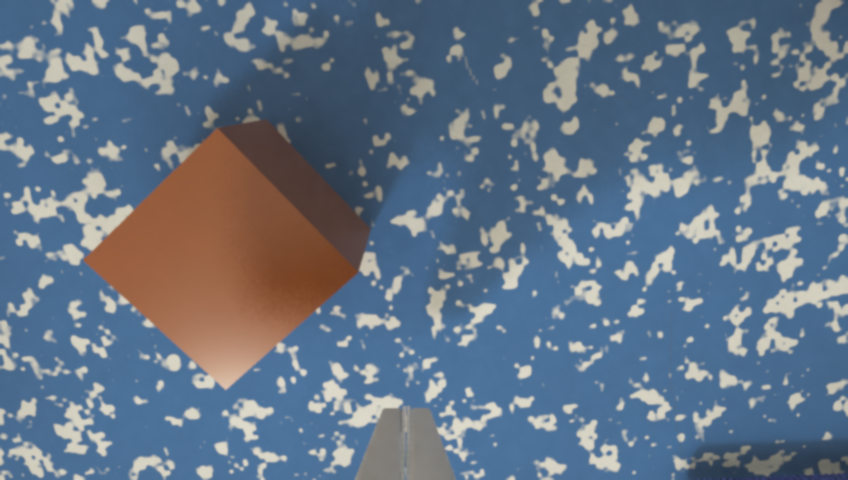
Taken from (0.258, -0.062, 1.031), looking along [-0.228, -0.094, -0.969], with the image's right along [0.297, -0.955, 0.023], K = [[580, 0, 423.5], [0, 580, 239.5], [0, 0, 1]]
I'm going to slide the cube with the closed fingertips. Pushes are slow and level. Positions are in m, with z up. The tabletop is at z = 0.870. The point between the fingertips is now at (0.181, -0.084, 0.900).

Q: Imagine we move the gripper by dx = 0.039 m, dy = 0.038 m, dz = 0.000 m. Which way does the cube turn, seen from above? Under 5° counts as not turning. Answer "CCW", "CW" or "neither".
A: CCW

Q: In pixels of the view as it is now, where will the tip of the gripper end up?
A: (296, 236)

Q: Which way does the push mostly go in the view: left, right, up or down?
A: up
